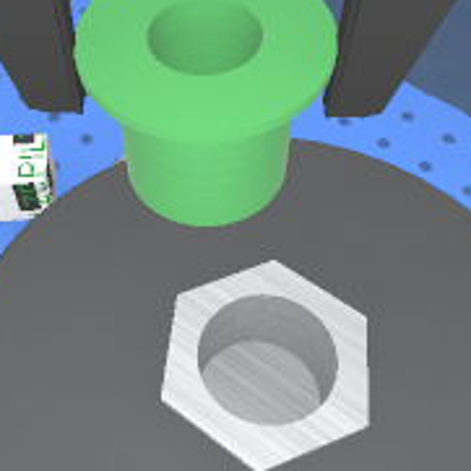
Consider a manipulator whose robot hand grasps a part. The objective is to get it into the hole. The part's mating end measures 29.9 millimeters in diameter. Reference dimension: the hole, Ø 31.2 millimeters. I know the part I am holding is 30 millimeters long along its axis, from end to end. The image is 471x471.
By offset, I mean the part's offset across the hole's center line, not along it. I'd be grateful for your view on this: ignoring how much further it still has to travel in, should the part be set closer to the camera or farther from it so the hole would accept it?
closer
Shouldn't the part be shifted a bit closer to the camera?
Yes
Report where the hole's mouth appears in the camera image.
(267, 356)
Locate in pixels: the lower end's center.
(206, 160)
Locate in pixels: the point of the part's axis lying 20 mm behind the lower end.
(205, 84)
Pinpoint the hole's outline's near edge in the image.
(261, 424)
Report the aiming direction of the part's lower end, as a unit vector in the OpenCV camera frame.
[0.04, 0.57, 0.82]
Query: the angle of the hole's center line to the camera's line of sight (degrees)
24
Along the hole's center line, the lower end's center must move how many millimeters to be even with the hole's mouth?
43.0 mm
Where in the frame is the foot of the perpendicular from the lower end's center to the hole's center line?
(289, 254)
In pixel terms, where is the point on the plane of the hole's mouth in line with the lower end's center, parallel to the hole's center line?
(203, 275)
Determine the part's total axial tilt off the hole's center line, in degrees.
2
